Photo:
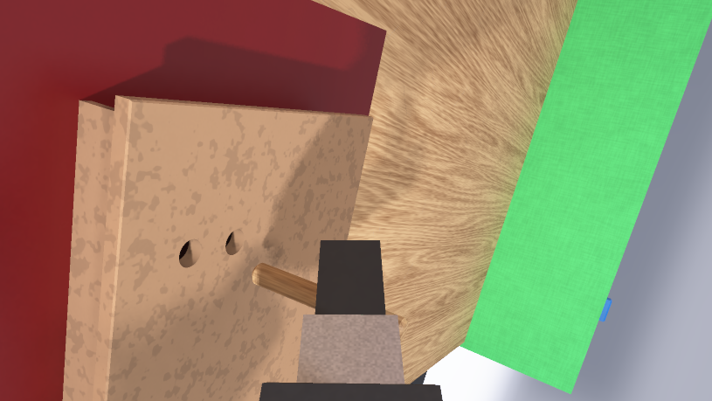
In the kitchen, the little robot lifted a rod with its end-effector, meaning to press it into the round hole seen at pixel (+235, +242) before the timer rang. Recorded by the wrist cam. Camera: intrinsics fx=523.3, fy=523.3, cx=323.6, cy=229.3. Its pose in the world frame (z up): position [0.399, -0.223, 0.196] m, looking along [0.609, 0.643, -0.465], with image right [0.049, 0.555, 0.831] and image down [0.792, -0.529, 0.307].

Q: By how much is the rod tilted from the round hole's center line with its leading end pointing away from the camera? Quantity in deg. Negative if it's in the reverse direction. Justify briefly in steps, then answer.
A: Leading end at (256, 272)
30 mm back along its center line: (354, 311)
If it were straight, that would be at (352, 315)
The difference has a component of 1.3 px further from the camera
At about 1.51 px/mm, that's 1.3 / 1.51 = 0.9 mm
Its rear end leans asin(0.9 / 30) = 2° that way, so its leading end points nearer to the camera
Answer: -2
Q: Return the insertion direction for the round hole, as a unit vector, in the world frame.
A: [0.00, 0.00, -1.00]
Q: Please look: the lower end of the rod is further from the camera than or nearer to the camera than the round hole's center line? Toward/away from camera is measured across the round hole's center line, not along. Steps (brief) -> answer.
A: Leading end at (256, 272), round hole at (235, 242)
Gap along the axis ≈ 6.6 mm
Pushed straight in, it lands at (238, 264)
Its miss has a component of 11.8 px further from the camera
Scale that way ≈ 2.16 px/mm
Offset = 11.8 / 2.16 = 5.5 mm
Answer: Further
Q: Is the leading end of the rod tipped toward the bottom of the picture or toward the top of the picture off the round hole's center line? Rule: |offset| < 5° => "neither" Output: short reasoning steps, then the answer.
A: Leading end at (256, 272)
30 mm back along its center line: (354, 311)
If it were straight, that would be at (352, 315)
The difference has a component of 4.2 px toward the top of the picture
At about 4.14 px/mm, that's 4.2 / 4.14 = 1.0 mm
Its rear end leans asin(1.0 / 30) = 2° that way, so its leading end points toward the bottom of the picture
Answer: neither
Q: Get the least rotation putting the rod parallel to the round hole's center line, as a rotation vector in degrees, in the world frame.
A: [2, 0, 0]
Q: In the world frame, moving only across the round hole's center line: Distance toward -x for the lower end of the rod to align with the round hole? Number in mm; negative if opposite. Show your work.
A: Move toward the bottom of the picture ≈ -5.1 mm, along [0.64, -0.77, 0.00]
Move further from the camera ≈ -5.5 mm, along [0.77, 0.64, 0.00]
x: -5.1 × 0.64 + -5.5 × 0.77 = -7.5 mm
Answer: +7.5
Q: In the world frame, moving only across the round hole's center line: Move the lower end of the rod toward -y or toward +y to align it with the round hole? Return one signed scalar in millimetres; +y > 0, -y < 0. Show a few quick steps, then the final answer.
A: Move toward the bottom of the picture ≈ -5.1 mm, along [0.64, -0.77, 0.00]
Move further from the camera ≈ -5.5 mm, along [0.77, 0.64, 0.00]
y: -5.1 × -0.77 + -5.5 × 0.64 = 0.4 mm
Answer: +0.4
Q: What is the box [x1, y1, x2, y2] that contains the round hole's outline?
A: [225, 229, 244, 255]
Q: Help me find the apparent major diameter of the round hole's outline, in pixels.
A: 27 px
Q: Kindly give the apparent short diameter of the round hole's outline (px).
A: 16 px
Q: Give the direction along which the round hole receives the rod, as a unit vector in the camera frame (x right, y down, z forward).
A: [-0.83, -0.31, 0.46]
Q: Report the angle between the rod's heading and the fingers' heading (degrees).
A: 61°
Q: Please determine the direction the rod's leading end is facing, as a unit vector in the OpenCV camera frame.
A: [-0.85, -0.28, 0.44]
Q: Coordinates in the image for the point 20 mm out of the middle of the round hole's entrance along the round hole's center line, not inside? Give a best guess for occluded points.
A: (295, 267)
